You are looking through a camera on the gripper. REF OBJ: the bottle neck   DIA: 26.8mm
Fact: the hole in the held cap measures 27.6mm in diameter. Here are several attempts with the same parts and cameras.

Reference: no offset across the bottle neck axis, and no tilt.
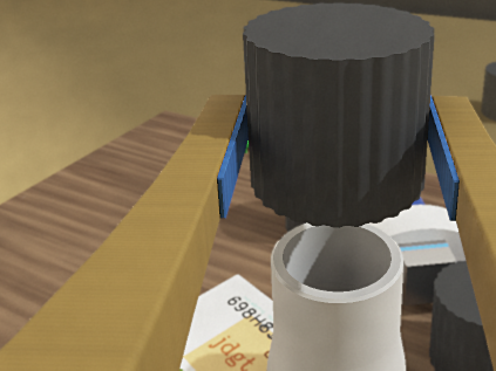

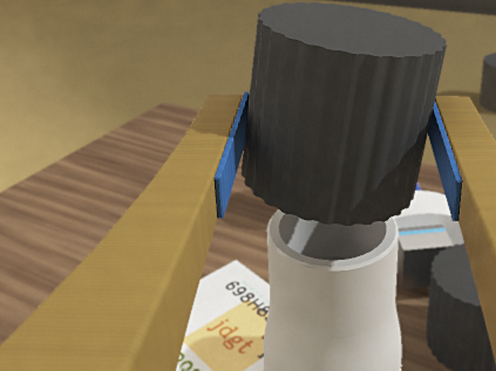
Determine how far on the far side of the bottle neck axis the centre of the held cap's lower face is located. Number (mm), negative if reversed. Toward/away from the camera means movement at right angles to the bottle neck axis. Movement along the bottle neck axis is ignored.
-3.8
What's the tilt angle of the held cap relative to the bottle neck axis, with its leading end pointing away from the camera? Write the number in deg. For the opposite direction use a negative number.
-3
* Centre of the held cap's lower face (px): (328, 177)
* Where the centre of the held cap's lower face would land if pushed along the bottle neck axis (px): (328, 237)

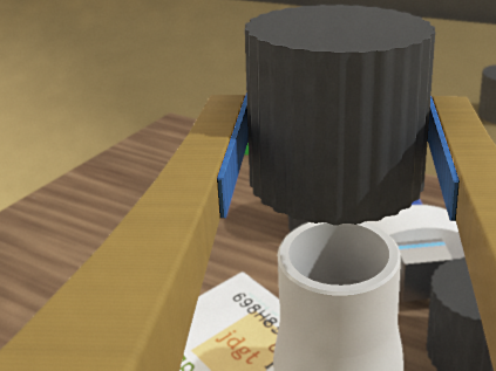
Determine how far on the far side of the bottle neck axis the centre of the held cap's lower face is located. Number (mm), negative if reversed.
-9.3
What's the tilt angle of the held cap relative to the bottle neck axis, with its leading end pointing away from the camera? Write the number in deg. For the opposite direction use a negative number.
-3
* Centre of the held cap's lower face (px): (336, 177)
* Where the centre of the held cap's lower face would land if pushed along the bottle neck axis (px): (336, 279)

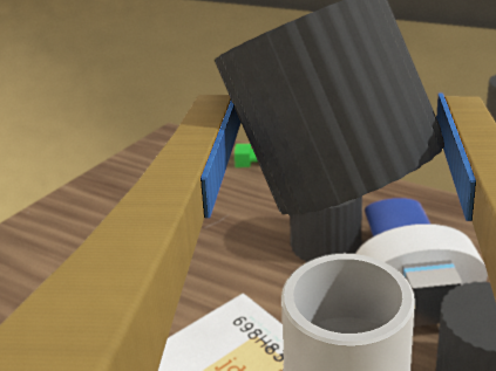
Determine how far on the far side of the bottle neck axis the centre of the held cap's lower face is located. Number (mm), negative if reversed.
-0.6
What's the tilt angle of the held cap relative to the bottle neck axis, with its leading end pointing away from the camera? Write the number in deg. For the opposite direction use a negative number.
-19
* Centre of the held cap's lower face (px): (362, 174)
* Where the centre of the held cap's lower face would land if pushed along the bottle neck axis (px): (359, 295)

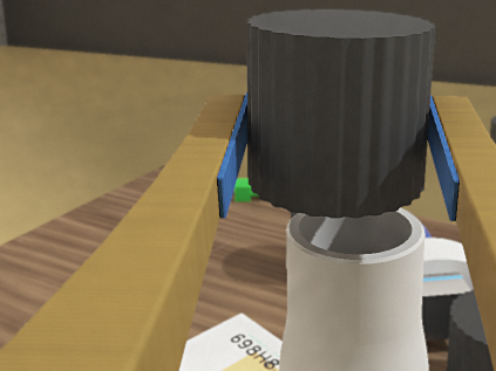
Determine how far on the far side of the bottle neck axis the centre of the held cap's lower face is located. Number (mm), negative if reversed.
-1.6
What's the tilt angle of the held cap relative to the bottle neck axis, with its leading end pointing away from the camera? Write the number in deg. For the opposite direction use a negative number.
0
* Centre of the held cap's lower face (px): (335, 179)
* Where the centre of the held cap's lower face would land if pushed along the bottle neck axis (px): (335, 229)

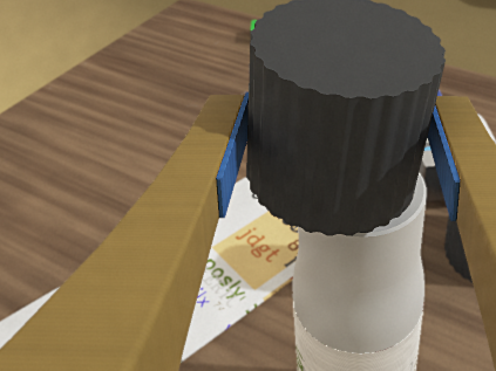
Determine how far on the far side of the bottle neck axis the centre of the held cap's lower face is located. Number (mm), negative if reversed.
-3.4
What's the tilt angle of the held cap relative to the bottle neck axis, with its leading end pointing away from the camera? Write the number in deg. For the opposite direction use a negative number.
0
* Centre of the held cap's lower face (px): (330, 171)
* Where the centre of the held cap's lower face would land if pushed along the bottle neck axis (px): (331, 196)

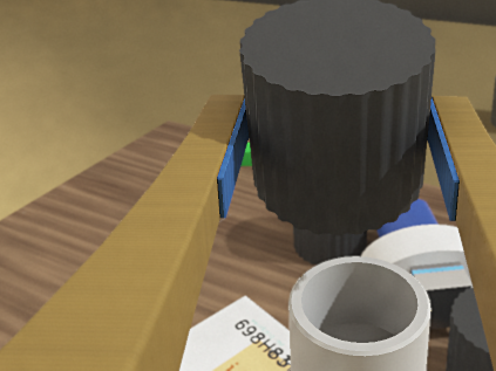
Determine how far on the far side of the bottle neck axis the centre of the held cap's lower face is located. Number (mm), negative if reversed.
12.4
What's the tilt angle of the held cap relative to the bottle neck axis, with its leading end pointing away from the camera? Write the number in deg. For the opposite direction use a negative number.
12
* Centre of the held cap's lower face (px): (338, 172)
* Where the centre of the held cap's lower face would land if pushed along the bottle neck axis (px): (337, 257)

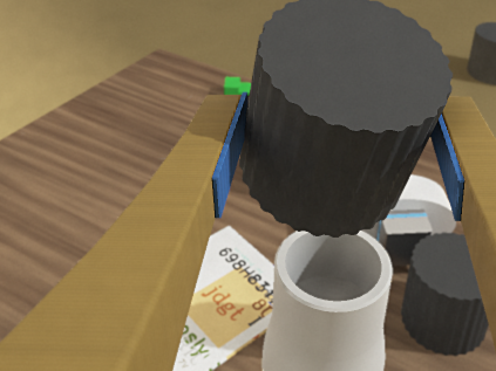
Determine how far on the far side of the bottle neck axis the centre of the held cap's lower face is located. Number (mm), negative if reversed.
-3.3
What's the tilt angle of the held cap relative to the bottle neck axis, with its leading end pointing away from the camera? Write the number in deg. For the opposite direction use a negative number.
14
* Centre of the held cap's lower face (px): (322, 164)
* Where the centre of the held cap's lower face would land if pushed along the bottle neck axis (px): (313, 271)
